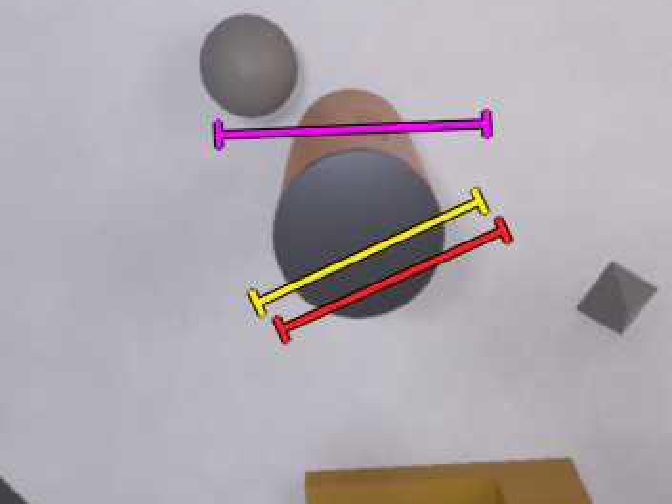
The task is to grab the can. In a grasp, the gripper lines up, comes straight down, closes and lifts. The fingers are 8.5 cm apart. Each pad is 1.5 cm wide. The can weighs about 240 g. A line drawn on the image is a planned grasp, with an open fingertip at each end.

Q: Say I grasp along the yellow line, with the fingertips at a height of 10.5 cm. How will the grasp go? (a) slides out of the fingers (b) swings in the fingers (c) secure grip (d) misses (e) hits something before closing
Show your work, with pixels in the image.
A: Open fingertips: [257, 303] and [479, 201]
Way in: clear.
The fingers overlap it by 2.9 cm from their tips.
Width at the pads: 5.0 cm
Once gripped, the pads press on it about 15° from head-on.
Weight: about 240 g
Center of mass: [354, 186], 1.5 cm horizontally from the middle of where it's gripped
The pads can hold that.
Answer: c
